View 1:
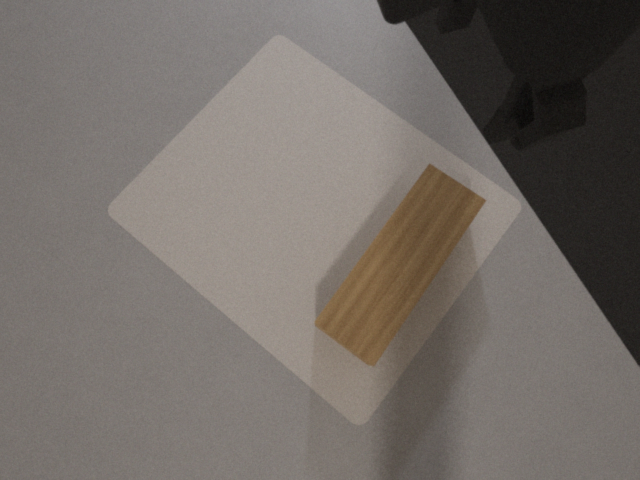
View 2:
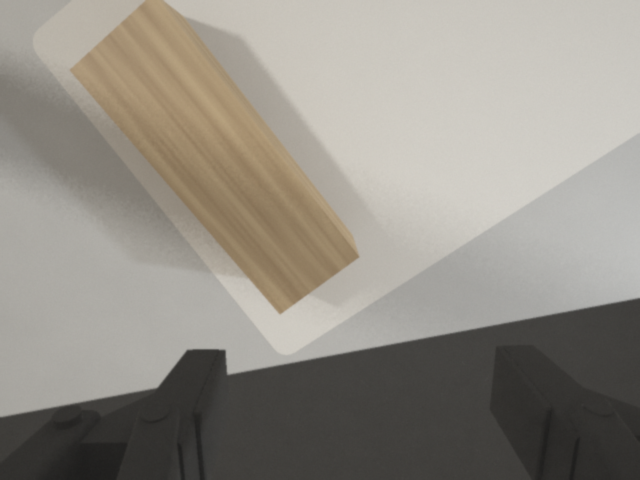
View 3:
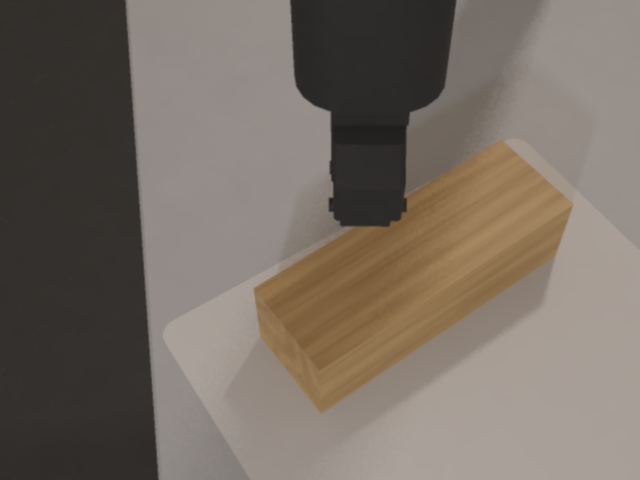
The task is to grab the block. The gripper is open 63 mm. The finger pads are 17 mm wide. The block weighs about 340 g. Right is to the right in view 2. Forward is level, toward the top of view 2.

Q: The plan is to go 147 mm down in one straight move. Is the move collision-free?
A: Yes.
